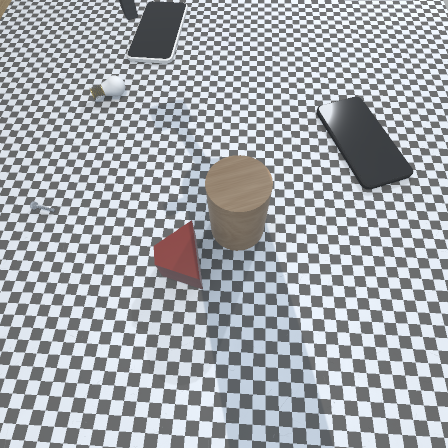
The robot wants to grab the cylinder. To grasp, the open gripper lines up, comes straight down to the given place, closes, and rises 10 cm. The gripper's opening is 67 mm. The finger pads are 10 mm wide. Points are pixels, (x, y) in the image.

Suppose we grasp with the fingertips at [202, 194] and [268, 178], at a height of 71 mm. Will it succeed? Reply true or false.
true
